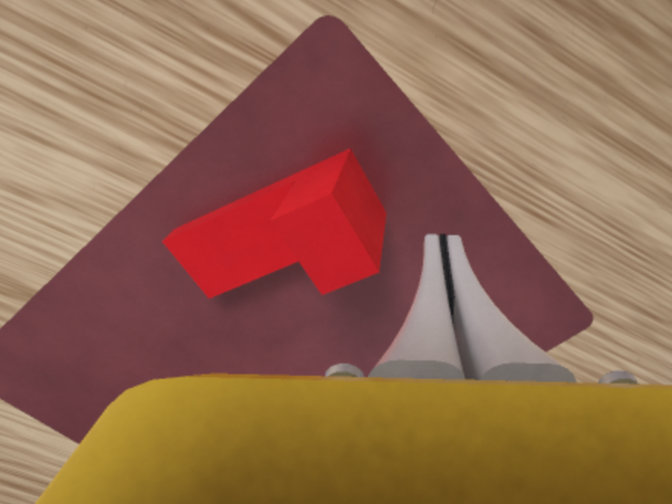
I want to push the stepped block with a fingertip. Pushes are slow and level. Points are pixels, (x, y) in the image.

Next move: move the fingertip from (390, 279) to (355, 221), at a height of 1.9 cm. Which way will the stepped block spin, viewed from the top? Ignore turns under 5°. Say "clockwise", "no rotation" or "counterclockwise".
counterclockwise
